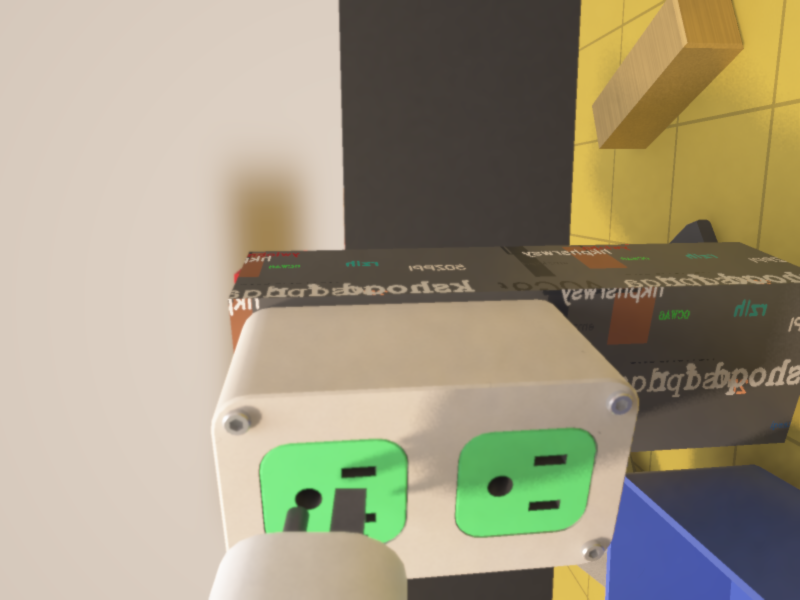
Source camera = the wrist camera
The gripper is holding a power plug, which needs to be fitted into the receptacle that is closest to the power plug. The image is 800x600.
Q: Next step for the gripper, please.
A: Tilt the power plug's back end 6 degrees right and 4 degrees closer to the camera, pivoting on its tip. Move the power plug 1.8 mm right and 2.6 mm farther from the camera. Then slide it straight in.
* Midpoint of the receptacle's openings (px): (335, 497)
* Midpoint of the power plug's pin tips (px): (327, 513)
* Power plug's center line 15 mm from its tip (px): (318, 576)
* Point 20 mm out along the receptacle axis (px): (337, 571)
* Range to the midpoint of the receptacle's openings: 13.2 cm
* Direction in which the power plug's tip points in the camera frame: [0.00, -0.43, 0.90]
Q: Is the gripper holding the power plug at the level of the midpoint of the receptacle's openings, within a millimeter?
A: No
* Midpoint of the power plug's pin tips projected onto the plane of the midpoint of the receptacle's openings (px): (327, 488)
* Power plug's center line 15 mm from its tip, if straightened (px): (327, 572)
